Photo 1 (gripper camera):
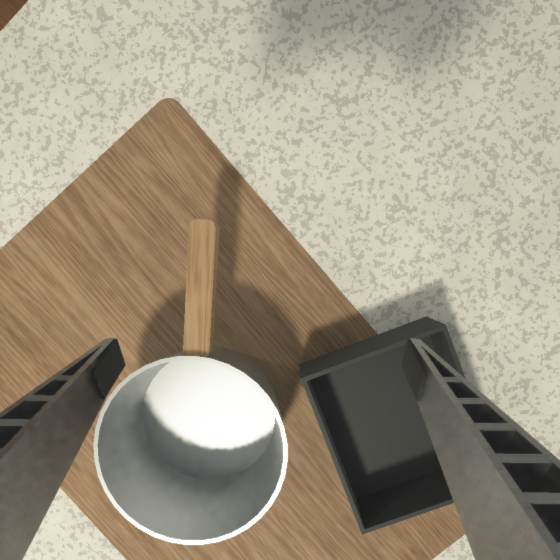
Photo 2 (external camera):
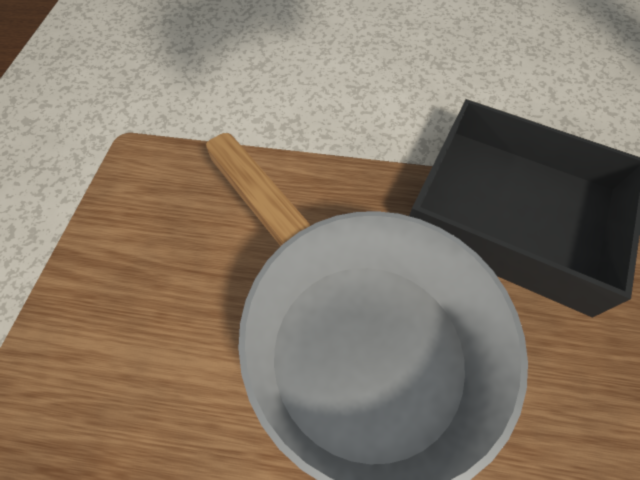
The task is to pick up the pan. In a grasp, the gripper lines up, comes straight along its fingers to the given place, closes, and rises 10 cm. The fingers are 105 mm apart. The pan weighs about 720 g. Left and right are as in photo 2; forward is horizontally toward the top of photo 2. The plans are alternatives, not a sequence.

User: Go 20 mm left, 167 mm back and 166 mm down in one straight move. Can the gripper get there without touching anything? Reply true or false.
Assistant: true

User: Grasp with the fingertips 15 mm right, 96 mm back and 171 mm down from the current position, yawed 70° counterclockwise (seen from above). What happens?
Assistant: It swings in the fingers, since they grip too far from its center of mass.
